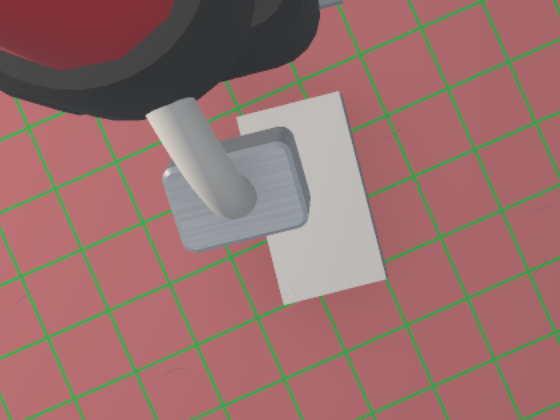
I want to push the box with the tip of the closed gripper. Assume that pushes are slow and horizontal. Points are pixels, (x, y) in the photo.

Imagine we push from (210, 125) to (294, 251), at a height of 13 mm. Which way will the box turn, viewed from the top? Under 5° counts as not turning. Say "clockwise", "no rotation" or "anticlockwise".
anticlockwise
